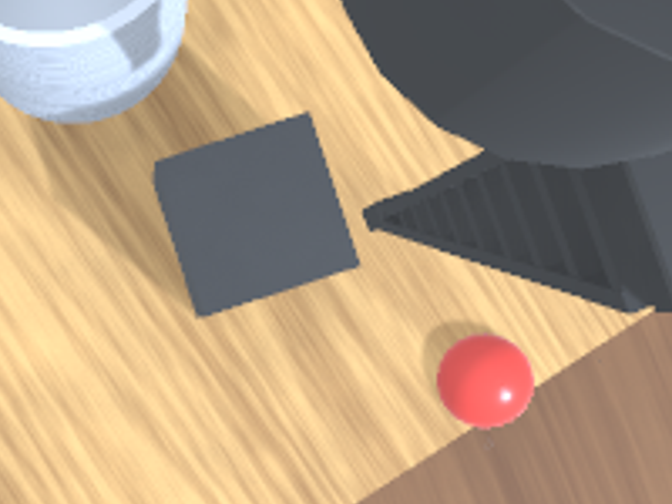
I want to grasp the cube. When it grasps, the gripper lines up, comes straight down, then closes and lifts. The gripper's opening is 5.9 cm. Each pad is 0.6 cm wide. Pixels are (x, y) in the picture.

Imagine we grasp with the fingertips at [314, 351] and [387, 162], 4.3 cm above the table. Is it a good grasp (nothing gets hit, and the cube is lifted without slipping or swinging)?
No.
